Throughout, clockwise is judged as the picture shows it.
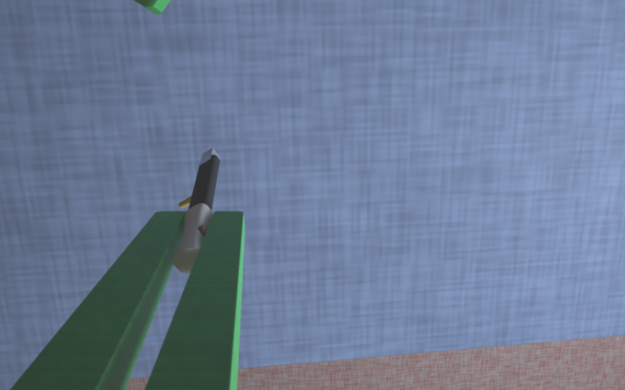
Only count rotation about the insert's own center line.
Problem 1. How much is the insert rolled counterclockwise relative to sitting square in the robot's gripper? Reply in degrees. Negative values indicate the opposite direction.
30
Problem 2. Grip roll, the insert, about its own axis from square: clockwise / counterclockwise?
Counterclockwise
